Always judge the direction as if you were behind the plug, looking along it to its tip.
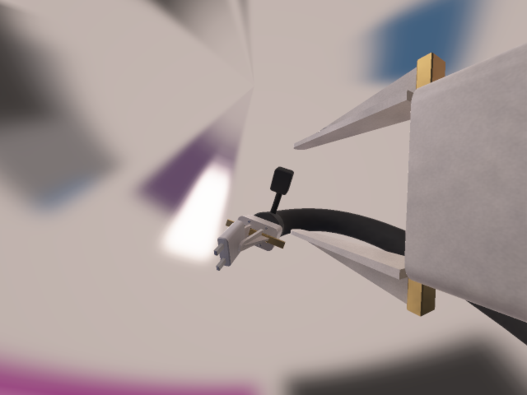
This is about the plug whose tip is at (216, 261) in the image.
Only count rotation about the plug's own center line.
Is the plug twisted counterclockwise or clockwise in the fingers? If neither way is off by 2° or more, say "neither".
Clockwise
